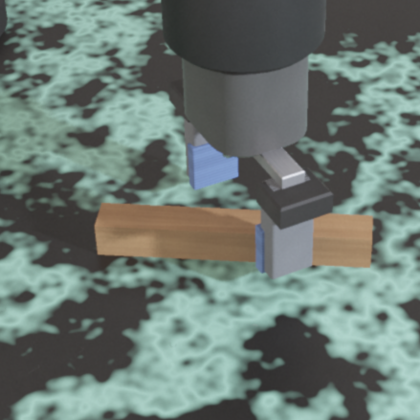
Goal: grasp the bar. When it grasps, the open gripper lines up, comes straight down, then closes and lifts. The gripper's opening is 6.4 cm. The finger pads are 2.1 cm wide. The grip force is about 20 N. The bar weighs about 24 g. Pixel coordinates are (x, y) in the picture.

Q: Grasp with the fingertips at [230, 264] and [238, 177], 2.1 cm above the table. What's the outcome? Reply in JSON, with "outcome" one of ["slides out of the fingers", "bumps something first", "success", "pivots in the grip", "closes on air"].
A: {"outcome": "closes on air"}
